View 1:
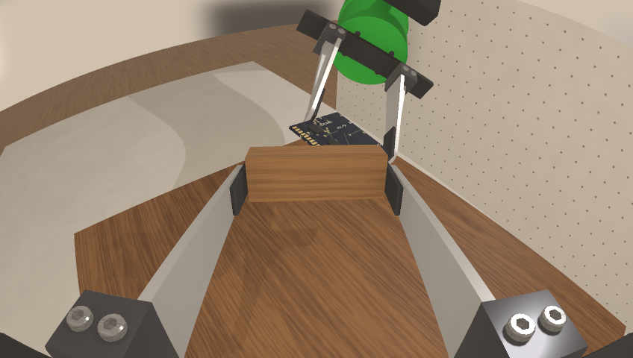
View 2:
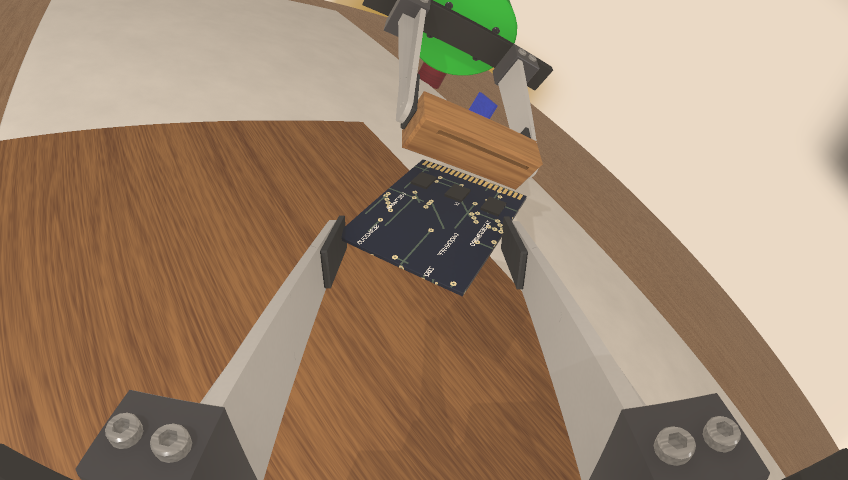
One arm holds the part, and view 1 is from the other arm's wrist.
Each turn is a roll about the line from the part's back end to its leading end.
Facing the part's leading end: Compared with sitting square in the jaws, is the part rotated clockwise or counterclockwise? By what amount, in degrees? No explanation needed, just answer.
counterclockwise, 3 degrees
